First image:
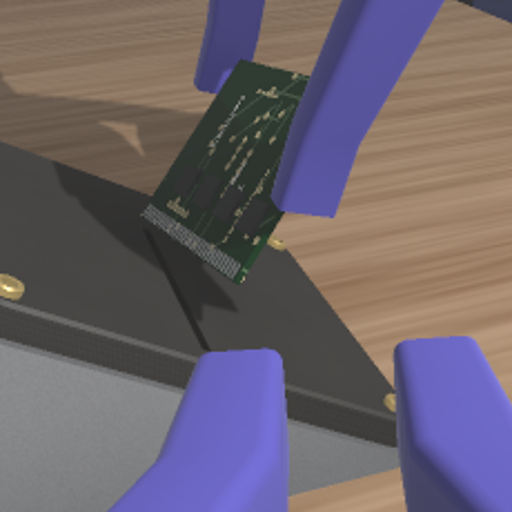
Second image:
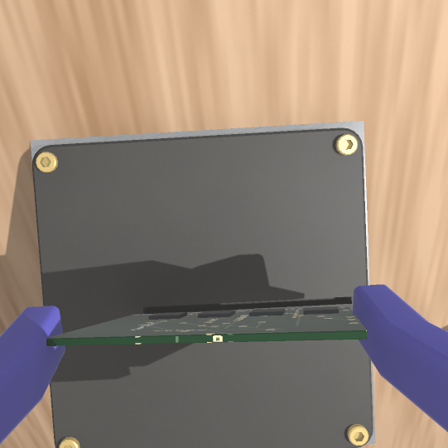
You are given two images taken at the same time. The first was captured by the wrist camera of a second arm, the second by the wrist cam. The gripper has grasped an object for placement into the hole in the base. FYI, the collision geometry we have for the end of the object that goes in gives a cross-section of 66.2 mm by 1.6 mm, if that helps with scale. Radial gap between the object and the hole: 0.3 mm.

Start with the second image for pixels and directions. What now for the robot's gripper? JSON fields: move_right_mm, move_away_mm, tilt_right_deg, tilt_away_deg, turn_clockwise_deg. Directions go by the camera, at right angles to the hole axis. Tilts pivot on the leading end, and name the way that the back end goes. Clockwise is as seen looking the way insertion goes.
{"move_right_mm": 3.7, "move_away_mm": 0.3, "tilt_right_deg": 10, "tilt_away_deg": 12, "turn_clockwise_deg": 1}
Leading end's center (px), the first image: (184, 246)
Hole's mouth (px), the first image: (172, 282)
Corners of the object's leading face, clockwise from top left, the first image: (141, 216), (146, 219), (237, 284), (231, 281)
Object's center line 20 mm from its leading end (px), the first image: (229, 175)
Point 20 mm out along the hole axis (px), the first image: (209, 208)
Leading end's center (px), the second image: (236, 313)
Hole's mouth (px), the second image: (247, 305)
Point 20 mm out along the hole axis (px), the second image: (250, 325)
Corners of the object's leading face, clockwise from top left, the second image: (137, 314), (344, 306), (345, 312), (137, 319)
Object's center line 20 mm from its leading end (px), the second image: (223, 321)
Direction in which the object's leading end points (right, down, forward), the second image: [0.22, 0.12, 0.97]
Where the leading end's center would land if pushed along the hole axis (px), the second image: (235, 306)
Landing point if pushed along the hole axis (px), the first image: (169, 276)
